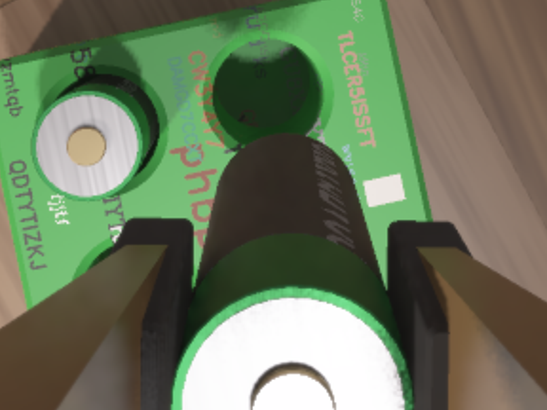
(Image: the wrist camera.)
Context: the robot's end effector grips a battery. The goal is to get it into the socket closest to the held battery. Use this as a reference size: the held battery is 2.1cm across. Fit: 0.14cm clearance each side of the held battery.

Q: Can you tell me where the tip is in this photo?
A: (286, 203)

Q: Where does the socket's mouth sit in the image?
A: (268, 95)

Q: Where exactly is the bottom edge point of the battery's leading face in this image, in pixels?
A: (286, 274)

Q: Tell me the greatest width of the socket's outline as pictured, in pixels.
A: 113

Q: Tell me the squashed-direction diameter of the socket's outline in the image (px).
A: 111

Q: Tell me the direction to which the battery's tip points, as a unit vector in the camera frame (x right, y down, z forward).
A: [-0.03, -0.04, 1.00]

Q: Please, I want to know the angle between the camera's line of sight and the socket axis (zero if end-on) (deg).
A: 5

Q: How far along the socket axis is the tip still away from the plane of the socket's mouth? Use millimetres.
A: Hard to tell from nearly end-on: probably 52 to 78 mm. A side view would help.

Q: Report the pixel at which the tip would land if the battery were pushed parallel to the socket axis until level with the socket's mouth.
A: (269, 141)

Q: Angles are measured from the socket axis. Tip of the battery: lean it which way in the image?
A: Left

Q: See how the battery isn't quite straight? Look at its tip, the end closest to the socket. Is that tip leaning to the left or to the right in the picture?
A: Right

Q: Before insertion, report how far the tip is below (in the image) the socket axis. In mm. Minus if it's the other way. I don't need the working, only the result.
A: 10

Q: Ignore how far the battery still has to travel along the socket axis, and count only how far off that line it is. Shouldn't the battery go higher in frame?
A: Yes

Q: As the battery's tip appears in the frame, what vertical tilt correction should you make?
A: Tip tilted down
